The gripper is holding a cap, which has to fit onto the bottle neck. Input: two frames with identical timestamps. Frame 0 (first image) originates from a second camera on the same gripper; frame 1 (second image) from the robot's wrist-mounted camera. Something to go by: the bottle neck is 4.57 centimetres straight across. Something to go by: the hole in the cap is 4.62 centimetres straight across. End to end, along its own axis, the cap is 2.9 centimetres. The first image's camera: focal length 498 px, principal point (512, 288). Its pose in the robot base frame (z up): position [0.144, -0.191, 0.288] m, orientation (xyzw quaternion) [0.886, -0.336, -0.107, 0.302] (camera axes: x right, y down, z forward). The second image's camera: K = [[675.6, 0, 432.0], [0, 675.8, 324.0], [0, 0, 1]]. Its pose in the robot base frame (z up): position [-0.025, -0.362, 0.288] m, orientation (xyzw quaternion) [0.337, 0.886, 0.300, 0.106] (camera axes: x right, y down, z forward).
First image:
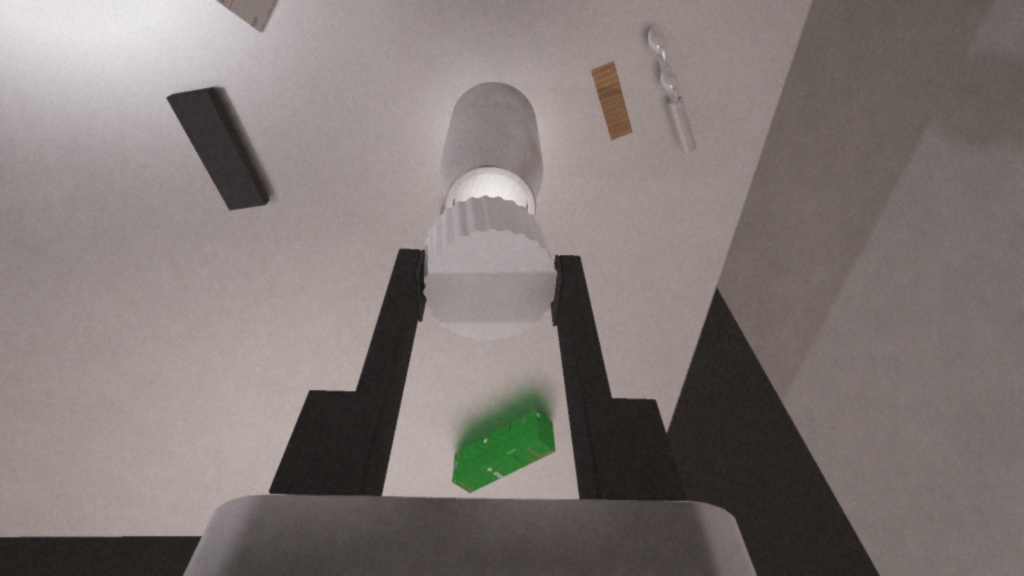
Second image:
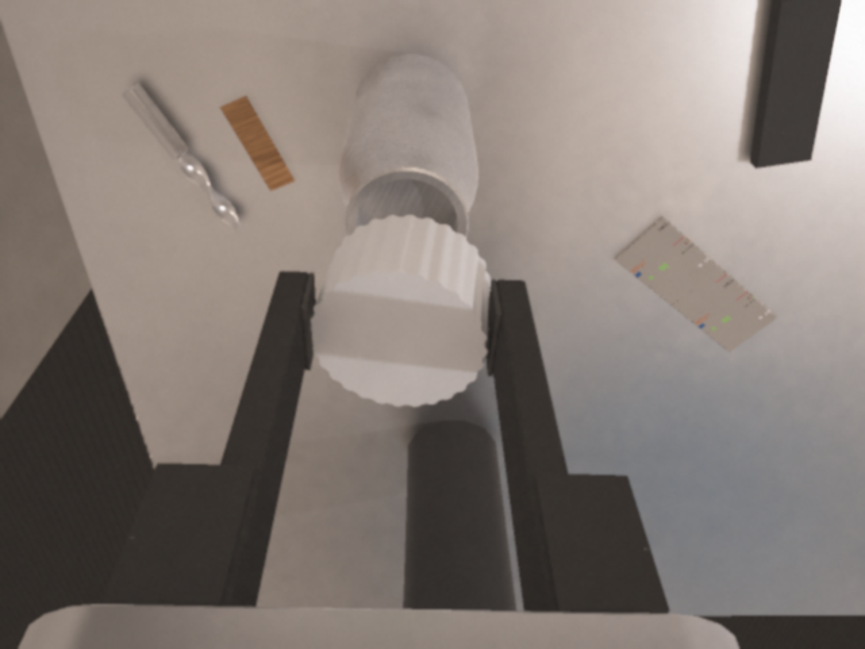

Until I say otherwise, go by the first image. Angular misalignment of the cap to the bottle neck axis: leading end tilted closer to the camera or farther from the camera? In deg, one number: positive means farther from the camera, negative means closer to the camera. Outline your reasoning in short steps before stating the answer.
If it were straight, the cap would be seen about 33° from end-on
It's seen about 31° from end-on
Its back end leans 33 - 31 = 2° closer to the camera, so its leading end points farther from the camera
Answer: 2
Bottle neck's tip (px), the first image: (490, 208)
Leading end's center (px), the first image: (485, 250)
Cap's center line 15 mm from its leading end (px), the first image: (488, 269)
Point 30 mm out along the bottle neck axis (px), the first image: (489, 241)
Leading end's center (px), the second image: (409, 285)
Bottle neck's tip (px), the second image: (407, 226)
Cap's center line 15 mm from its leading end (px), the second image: (403, 314)
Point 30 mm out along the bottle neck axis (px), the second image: (405, 270)
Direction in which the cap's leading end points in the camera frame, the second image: [0.10, -0.63, 0.77]
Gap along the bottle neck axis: 38.5 mm
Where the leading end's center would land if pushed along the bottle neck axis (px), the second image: (411, 227)
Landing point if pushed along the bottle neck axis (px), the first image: (487, 208)
